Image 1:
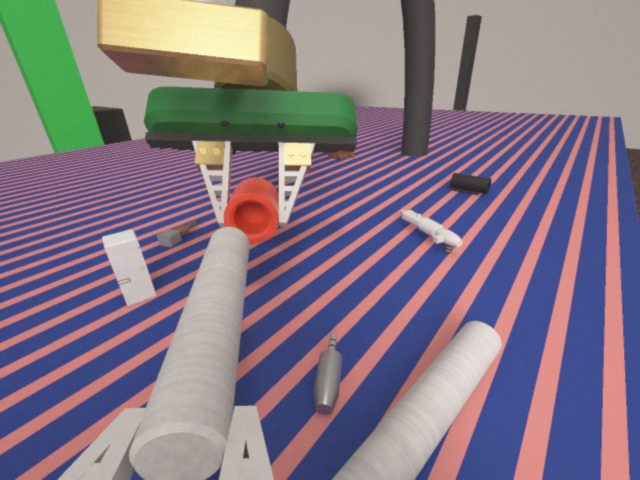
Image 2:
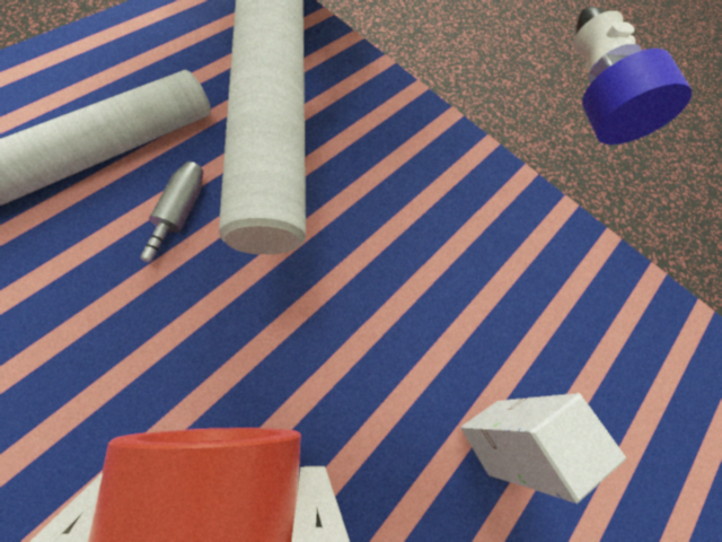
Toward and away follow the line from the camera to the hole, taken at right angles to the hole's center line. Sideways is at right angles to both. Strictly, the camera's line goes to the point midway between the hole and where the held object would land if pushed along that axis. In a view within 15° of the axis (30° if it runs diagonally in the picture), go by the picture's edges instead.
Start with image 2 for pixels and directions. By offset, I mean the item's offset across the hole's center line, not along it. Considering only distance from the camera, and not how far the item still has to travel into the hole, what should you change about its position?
Move it farther from the camera
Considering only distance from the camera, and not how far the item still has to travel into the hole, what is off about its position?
It is too close to the camera
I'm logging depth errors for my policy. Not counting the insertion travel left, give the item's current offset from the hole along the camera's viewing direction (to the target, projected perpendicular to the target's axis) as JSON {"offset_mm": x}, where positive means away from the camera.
{"offset_mm": -4}
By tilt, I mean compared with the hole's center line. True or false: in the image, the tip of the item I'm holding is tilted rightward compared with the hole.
True
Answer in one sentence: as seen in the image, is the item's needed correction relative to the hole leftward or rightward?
Its needed correction is leftward.
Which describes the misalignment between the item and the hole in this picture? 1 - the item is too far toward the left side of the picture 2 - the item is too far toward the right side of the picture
2
